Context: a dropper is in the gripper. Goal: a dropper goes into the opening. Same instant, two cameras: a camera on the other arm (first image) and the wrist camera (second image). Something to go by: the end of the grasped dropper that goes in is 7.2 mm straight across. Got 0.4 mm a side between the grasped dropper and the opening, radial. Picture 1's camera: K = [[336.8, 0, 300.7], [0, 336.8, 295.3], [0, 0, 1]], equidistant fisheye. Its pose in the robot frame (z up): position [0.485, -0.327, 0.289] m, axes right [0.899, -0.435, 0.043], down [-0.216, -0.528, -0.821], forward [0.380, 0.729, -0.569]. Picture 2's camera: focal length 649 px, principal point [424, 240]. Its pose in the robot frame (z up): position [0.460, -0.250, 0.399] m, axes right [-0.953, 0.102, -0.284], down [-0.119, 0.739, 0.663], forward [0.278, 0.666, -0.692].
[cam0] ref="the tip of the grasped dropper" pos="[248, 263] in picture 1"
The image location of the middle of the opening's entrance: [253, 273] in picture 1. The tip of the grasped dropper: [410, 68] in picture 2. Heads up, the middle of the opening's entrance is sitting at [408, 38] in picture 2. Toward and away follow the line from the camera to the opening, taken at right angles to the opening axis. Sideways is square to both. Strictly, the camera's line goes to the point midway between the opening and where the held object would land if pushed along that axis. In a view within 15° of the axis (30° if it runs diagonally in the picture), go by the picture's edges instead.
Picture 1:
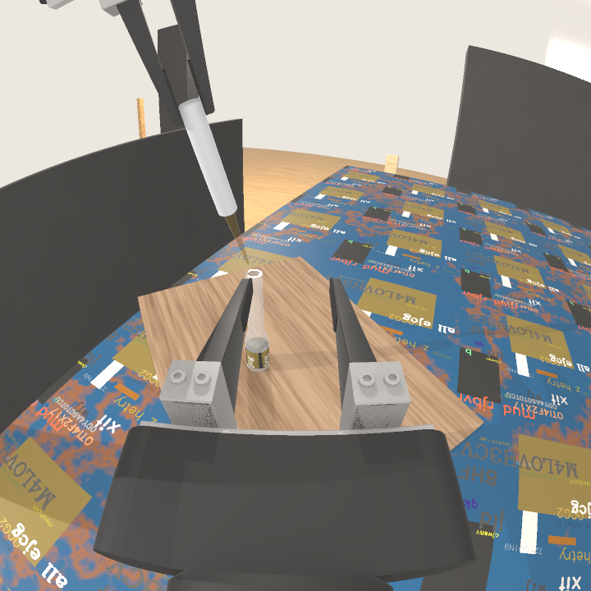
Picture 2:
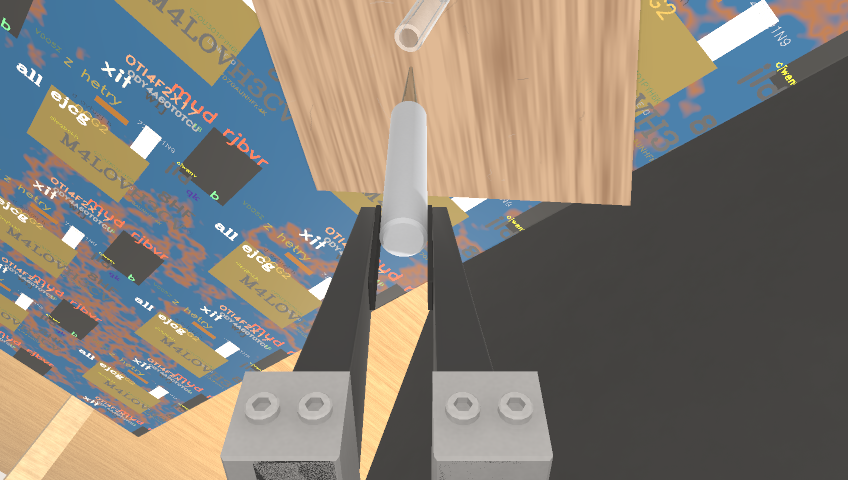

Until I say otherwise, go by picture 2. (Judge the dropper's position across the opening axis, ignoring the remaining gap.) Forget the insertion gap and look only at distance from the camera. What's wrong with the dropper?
Too far from the camera.
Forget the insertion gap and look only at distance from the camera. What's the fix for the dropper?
Move it toward the camera.
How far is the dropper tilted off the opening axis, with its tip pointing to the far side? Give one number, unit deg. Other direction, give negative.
15
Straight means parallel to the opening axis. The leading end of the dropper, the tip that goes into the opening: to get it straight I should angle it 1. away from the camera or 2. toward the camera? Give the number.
2
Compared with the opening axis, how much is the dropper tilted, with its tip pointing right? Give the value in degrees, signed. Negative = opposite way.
-10
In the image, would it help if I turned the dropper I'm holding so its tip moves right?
Yes
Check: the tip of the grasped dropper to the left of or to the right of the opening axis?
Right
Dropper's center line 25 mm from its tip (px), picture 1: [237, 236]
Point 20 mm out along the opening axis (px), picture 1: [252, 247]
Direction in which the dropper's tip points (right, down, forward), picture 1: [0.18, 0.66, 0.73]
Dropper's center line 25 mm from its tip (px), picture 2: [409, 92]
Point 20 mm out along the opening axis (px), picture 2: [392, 62]
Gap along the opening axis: 1 mm
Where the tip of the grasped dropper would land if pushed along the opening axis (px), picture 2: [411, 67]
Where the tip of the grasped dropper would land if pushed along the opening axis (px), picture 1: [248, 264]
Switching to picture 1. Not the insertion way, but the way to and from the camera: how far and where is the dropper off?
12 mm too far from the camera
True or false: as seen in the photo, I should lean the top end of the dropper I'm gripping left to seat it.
False
